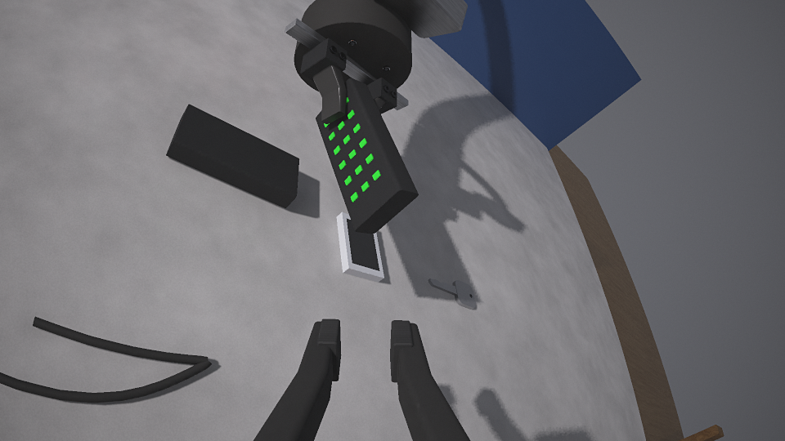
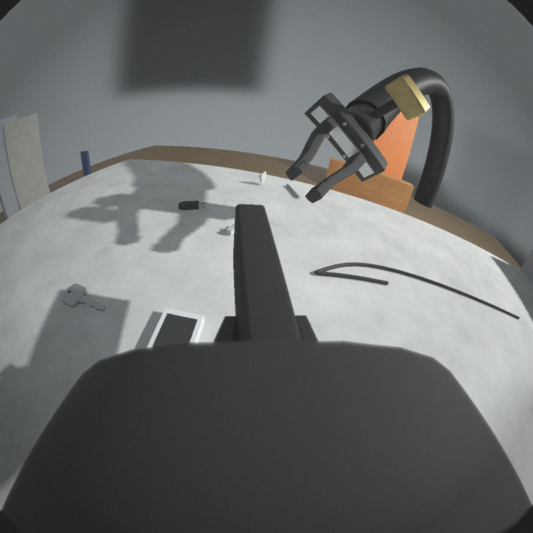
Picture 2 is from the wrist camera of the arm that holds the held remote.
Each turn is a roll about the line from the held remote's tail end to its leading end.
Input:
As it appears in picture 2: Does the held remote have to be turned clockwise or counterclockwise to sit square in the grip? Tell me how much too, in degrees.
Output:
counterclockwise, 8 degrees
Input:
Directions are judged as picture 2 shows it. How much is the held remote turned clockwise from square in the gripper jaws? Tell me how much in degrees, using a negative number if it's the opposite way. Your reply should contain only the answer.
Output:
8
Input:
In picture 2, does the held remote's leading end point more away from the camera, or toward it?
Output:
away
